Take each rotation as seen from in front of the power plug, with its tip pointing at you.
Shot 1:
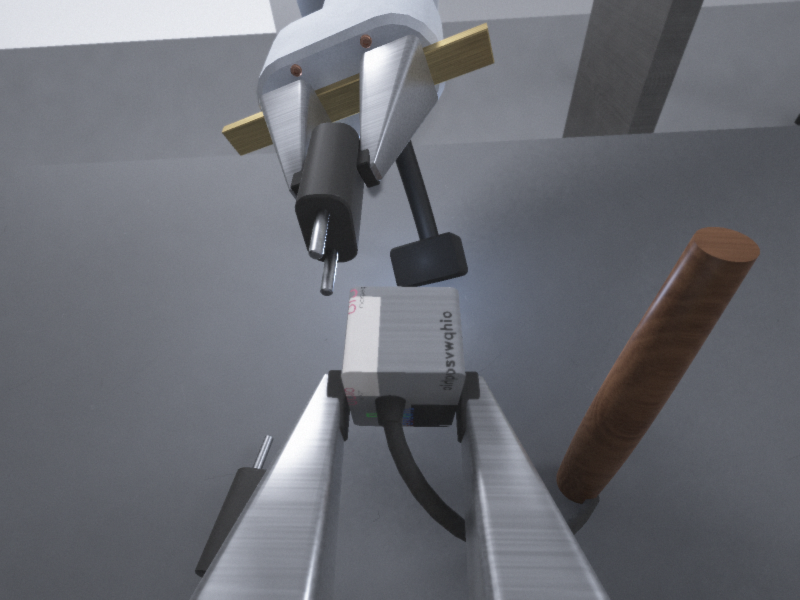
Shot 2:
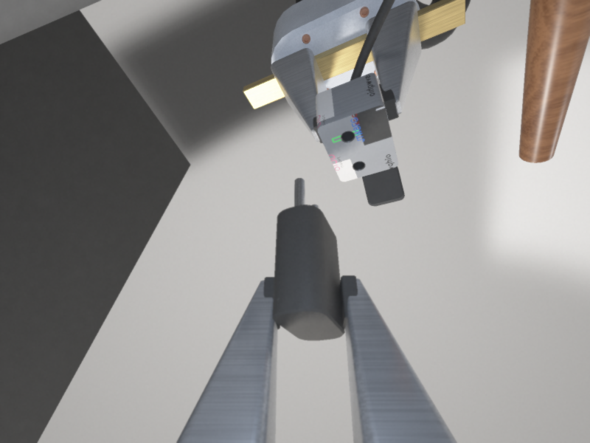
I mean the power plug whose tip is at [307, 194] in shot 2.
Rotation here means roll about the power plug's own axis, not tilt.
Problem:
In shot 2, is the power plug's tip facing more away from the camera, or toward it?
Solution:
away
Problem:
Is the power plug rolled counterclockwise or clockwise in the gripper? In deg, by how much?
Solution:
clockwise, 19°
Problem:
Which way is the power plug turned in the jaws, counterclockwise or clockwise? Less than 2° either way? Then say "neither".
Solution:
clockwise
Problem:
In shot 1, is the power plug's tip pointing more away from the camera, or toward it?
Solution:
toward
